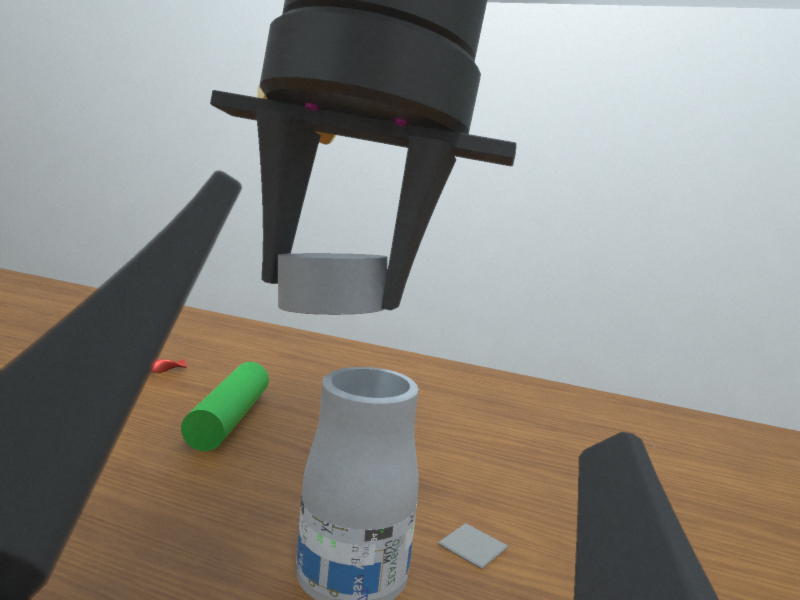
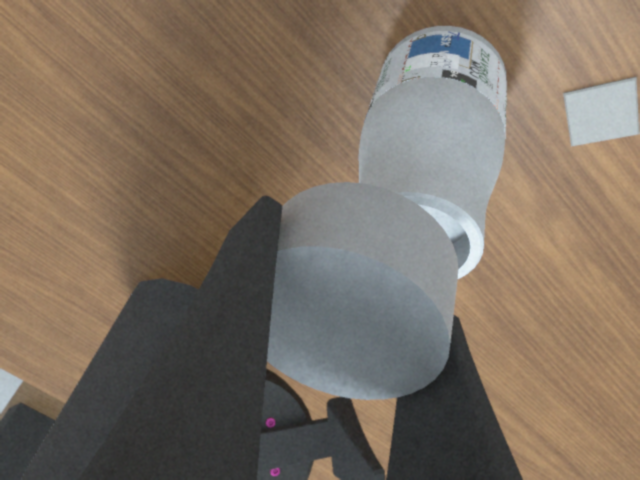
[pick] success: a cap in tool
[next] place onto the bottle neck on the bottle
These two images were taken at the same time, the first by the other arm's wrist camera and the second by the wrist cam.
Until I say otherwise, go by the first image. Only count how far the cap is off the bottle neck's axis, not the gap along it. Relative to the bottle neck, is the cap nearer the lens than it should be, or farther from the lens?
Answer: Farther
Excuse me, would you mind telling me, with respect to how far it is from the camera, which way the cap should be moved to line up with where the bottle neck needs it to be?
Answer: Nearer the camera
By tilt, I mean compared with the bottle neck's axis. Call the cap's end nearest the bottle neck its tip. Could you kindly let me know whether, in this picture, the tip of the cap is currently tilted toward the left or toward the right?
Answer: The tip is tilted toward the right.
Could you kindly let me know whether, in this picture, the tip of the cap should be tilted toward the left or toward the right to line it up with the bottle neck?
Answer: The tip should be tilted toward the left.
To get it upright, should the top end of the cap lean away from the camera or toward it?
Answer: toward
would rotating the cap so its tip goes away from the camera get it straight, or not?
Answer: yes
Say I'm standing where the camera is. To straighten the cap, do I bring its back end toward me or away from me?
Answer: Toward
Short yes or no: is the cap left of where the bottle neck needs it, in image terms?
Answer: Yes
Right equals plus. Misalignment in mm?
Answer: -17.4 mm
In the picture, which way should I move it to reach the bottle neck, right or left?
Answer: right
